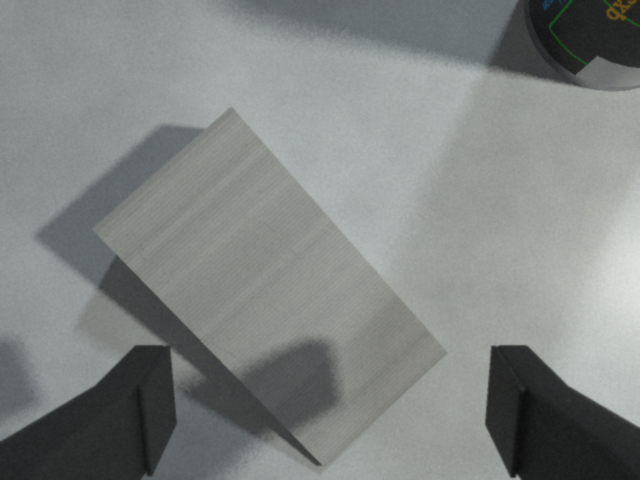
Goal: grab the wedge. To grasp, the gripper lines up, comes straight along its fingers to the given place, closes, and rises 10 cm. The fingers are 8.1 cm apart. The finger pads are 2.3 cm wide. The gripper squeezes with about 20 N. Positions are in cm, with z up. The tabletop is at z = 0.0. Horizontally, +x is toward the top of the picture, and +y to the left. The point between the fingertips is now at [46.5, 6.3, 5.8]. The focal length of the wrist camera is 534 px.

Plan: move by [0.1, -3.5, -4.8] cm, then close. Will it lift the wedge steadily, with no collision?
No.
